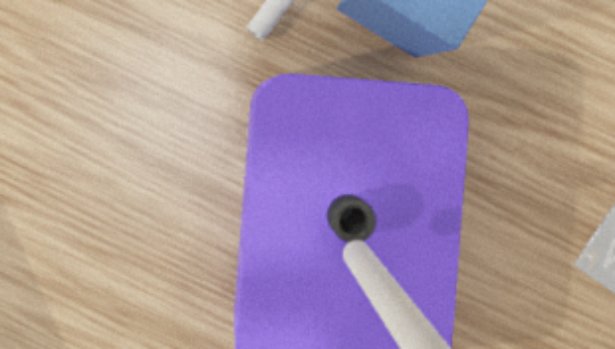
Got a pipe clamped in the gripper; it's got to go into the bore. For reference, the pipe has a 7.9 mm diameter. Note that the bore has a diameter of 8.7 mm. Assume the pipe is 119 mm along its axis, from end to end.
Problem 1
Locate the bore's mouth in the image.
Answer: [354, 221]

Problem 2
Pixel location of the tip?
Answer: [356, 253]

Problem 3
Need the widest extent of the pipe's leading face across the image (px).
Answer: 27 px

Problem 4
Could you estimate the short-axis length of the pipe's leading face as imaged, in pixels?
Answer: 26 px

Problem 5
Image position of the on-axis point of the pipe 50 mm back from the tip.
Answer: [399, 312]

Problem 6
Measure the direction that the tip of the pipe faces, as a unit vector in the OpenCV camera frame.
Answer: [-0.01, -0.05, 1.00]

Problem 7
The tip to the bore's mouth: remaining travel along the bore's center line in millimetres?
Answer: Unclear from nearly end-on: roughly 0 to 14 mm. A side view would settle it.

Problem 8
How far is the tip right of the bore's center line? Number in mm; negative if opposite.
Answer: -0.7

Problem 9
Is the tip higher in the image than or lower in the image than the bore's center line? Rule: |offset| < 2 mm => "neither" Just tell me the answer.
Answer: Lower

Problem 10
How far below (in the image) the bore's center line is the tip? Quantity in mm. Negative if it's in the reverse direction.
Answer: 8.2

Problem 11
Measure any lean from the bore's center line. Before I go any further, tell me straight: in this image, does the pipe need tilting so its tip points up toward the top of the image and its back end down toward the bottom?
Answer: No

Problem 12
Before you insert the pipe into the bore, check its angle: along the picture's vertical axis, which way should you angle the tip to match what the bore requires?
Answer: Down

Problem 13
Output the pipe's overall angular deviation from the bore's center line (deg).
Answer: 3 degrees
